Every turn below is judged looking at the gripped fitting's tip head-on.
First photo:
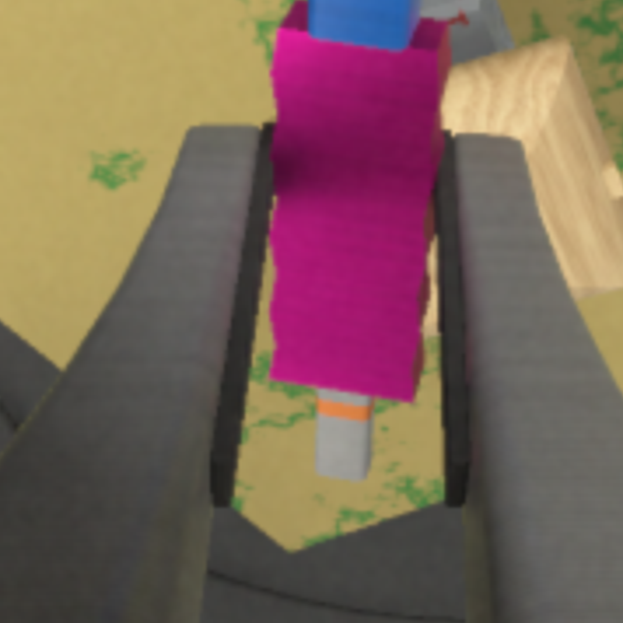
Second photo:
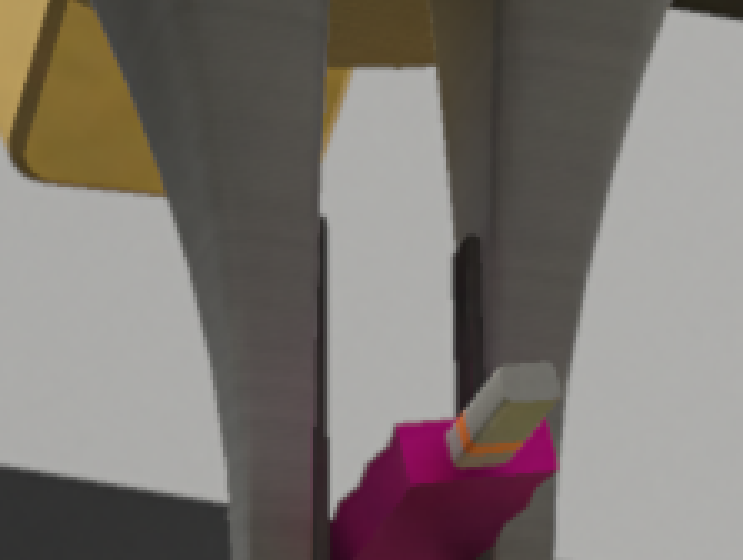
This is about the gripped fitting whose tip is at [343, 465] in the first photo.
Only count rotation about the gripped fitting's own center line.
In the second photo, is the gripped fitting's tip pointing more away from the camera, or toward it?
Toward
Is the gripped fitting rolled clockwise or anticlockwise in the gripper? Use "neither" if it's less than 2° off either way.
Anticlockwise
